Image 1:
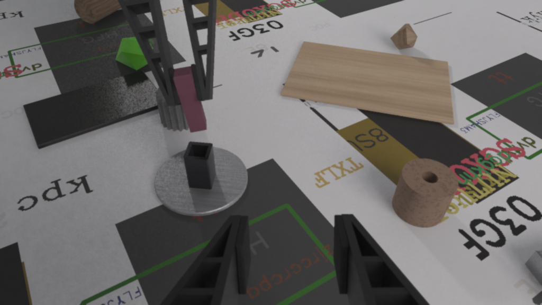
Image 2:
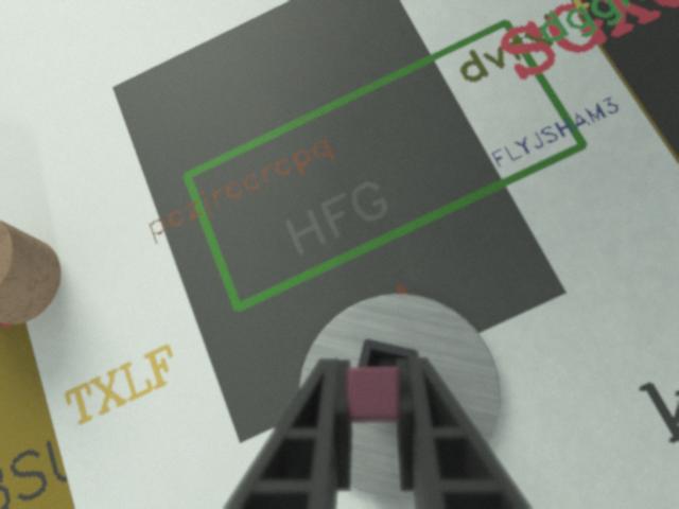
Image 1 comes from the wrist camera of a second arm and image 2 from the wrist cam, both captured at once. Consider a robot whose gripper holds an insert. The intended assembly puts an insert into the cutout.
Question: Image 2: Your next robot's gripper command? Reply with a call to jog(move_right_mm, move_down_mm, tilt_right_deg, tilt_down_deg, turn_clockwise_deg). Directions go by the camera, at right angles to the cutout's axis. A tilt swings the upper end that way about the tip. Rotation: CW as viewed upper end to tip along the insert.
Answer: jog(1.2, -6.6, -7, -2, 15)
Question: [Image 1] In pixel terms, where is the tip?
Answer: (198, 126)
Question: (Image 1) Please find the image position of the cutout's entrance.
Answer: (198, 150)
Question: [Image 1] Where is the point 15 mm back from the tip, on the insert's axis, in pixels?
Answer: (190, 99)
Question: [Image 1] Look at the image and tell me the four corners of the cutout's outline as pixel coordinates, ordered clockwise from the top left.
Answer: (192, 144), (208, 145), (204, 157), (187, 155)
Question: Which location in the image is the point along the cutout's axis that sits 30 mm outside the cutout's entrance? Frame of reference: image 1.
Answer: (190, 96)
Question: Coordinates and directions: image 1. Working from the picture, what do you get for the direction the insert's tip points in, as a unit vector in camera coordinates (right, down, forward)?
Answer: [0.11, 0.73, 0.67]
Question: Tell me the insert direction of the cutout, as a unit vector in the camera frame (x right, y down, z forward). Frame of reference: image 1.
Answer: [-0.02, 0.73, 0.68]
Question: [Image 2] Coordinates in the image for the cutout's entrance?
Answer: (385, 371)
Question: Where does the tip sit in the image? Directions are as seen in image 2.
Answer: (373, 402)
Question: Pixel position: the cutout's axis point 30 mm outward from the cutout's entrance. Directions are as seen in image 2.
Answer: (363, 349)
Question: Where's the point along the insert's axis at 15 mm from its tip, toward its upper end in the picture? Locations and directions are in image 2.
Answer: (373, 398)
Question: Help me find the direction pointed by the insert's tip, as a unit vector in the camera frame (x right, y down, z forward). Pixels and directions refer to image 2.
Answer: [0.05, 0.26, 0.96]
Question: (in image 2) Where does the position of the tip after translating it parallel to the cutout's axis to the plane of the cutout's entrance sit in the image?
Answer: (379, 405)
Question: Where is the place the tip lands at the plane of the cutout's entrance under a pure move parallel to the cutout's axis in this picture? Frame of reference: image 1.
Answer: (200, 140)
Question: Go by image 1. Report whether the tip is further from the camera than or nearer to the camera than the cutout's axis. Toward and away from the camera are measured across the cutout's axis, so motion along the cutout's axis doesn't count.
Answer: Further
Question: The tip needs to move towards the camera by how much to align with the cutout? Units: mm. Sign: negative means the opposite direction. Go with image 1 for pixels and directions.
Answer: 6.5
